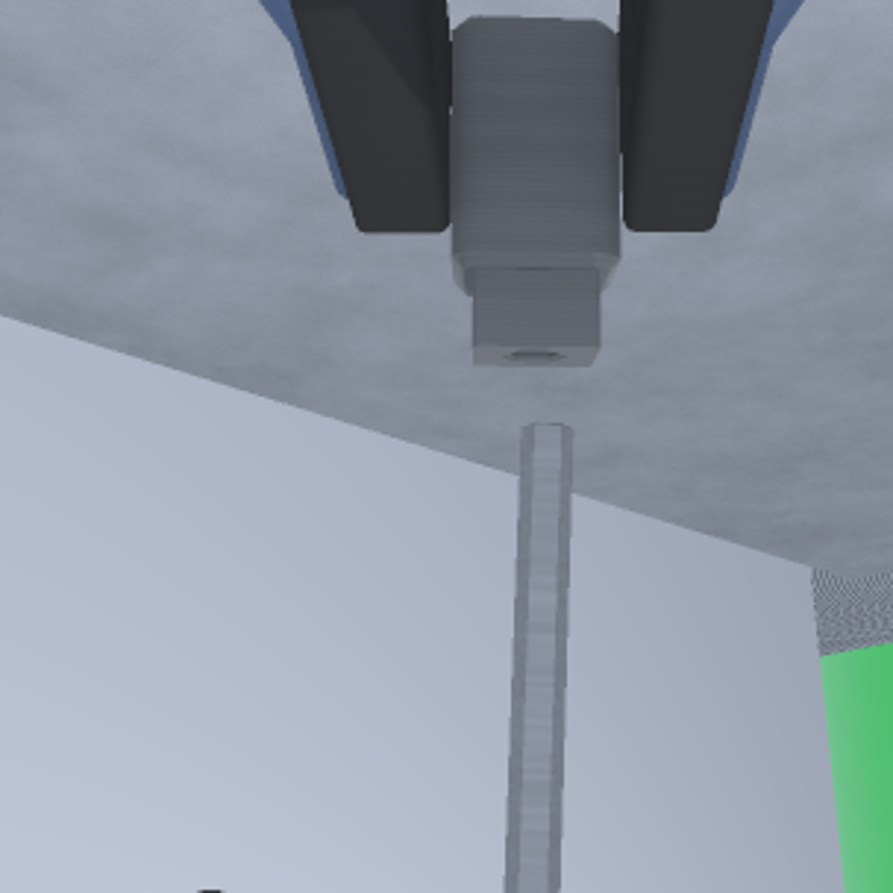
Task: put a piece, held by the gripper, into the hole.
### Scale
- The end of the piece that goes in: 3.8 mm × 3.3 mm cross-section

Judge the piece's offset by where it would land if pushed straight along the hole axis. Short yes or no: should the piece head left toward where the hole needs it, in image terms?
Yes

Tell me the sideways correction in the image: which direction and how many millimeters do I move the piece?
Left, 1 mm

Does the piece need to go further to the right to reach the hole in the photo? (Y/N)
N

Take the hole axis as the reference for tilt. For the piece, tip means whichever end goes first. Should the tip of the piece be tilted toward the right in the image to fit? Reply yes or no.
no

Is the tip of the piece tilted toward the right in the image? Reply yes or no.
yes

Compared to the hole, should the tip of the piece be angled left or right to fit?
Left.

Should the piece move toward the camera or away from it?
away

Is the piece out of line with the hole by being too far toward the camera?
Yes

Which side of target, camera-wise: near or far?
Near.

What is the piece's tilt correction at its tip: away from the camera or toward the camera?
The tip needs 5° toward the camera.

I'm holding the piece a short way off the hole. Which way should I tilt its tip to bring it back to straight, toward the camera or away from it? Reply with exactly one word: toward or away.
toward
